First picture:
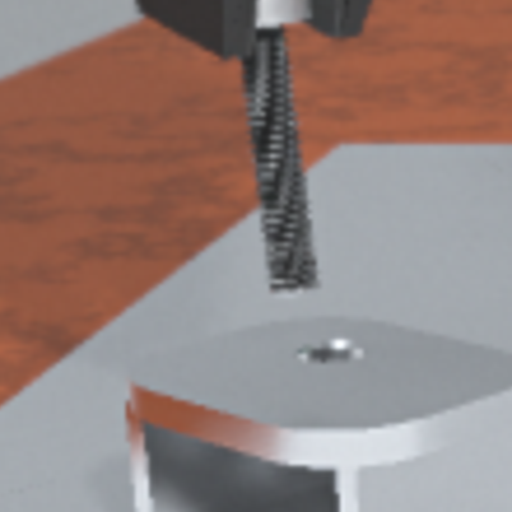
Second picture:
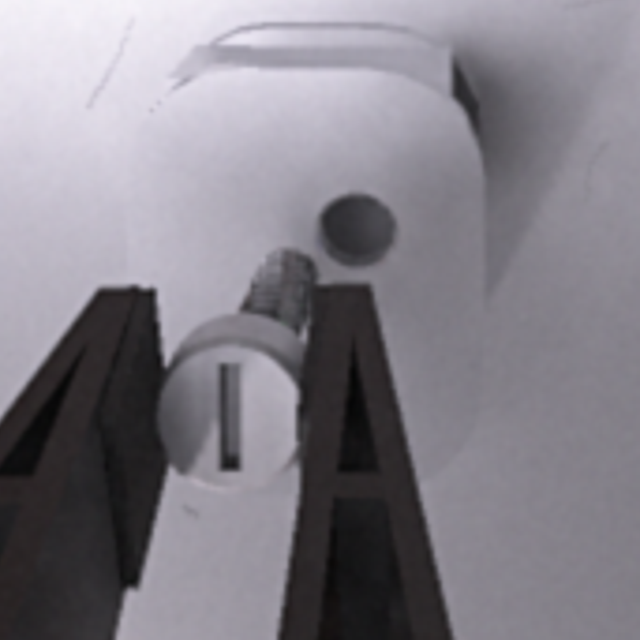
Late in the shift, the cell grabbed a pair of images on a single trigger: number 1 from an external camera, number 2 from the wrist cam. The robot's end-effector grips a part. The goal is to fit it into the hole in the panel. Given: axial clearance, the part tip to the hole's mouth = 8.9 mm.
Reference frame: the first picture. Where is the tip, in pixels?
(295, 289)
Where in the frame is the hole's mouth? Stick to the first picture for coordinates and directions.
(331, 351)
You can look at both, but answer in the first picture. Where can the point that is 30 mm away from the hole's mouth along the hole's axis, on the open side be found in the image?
(311, 96)
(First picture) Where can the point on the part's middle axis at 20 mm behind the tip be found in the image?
(271, 114)
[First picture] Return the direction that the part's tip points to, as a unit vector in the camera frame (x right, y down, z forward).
[0.08, 0.95, 0.30]
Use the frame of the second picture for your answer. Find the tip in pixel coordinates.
(288, 277)
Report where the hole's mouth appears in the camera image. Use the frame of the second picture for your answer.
(356, 233)
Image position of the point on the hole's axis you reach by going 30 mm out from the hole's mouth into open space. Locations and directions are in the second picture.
(331, 352)
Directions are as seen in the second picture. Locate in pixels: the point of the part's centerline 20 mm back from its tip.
(260, 345)
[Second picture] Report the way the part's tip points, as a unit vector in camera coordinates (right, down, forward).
[0.00, -0.07, 1.00]
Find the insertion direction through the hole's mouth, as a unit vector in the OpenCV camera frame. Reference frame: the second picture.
[-0.01, -0.14, 0.99]
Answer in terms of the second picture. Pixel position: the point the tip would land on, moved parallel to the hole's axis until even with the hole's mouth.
(298, 246)
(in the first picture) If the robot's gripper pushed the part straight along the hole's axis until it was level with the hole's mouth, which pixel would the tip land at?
(301, 364)
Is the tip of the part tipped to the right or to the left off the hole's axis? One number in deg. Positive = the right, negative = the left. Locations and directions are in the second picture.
1
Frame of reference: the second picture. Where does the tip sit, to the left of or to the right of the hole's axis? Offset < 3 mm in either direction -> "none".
Left
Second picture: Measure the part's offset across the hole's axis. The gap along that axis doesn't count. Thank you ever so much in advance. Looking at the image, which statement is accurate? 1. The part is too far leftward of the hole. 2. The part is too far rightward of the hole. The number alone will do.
1
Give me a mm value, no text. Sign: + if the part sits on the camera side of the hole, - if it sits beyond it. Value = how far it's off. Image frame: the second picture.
-3
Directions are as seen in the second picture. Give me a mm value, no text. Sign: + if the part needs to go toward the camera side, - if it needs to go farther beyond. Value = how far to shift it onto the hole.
3
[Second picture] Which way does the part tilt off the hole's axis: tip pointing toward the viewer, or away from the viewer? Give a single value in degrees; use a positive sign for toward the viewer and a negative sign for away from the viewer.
-4
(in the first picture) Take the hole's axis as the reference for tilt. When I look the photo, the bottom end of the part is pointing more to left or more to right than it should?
right
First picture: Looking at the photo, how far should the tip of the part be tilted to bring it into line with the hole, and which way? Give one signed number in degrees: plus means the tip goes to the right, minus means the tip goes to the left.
-3°
